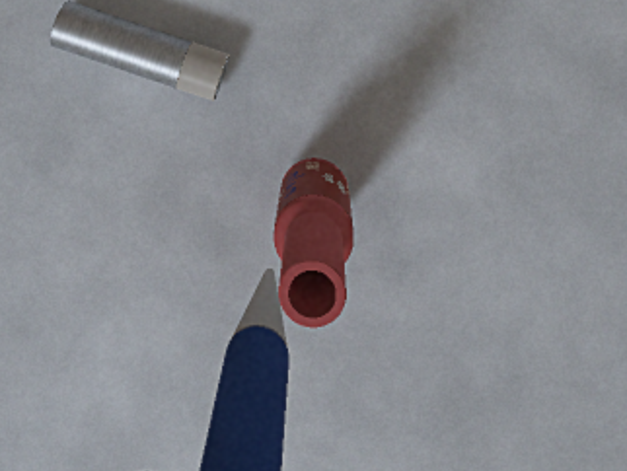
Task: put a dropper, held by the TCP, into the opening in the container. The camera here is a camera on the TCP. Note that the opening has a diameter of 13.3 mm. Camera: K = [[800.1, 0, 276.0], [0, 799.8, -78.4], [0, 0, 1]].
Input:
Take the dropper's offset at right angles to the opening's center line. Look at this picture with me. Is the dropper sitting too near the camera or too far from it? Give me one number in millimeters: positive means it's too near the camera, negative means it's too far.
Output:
+21 mm

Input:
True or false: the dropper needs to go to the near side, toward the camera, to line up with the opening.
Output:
False

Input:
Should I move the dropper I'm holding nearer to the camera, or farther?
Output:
I should move it farther.

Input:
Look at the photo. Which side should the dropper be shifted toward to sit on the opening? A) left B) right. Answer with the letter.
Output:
B

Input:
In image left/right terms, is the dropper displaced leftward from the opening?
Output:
Yes
